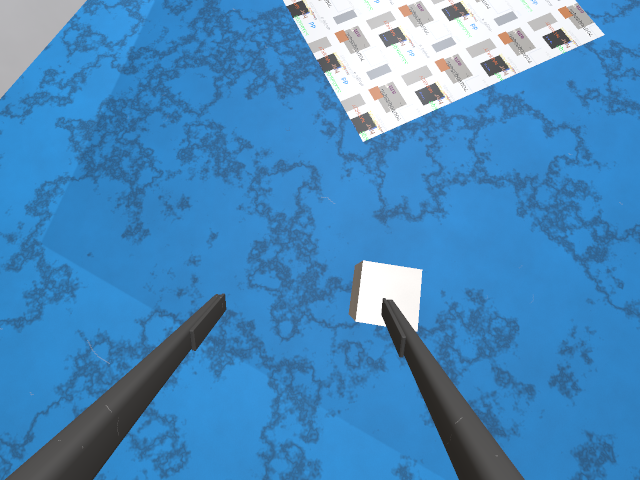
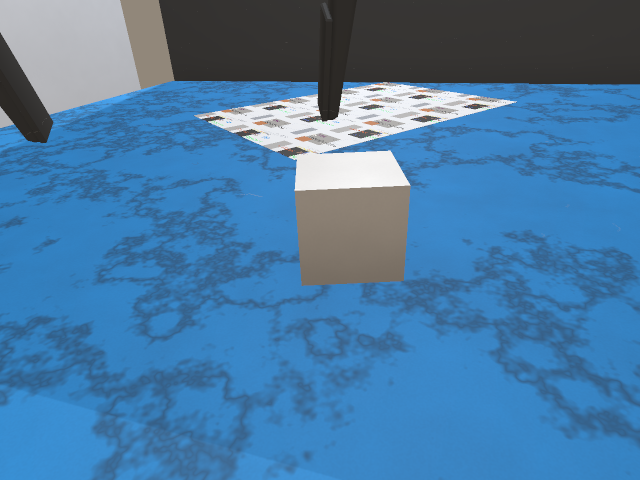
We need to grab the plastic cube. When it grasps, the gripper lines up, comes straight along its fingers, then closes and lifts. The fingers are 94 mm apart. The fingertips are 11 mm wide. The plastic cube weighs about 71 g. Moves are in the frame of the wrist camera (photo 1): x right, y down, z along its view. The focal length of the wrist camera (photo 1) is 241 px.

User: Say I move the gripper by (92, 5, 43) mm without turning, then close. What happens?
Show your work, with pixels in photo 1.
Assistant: Open fingertips: (364, 294) and (485, 297)
Their height above the table: 24 mm
Way in: a finger hits the plastic cube at (367, 315).
Answer: A finger hits the plastic cube on the way in.

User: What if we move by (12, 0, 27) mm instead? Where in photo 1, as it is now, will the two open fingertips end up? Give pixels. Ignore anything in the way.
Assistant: (257, 291) and (388, 295)

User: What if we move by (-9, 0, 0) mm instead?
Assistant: (210, 301) and (366, 306)

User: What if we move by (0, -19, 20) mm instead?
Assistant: (237, 266) and (374, 270)

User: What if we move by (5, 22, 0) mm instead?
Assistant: (233, 338) and (389, 343)
